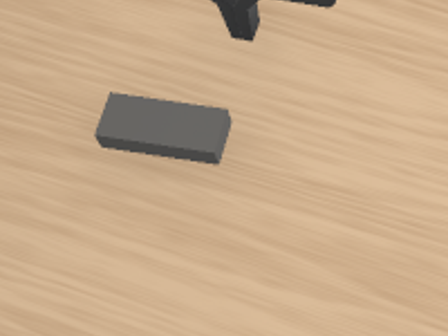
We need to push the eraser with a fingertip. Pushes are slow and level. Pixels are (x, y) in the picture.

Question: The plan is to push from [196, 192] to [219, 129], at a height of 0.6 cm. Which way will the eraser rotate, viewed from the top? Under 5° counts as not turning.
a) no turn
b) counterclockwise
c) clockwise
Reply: b
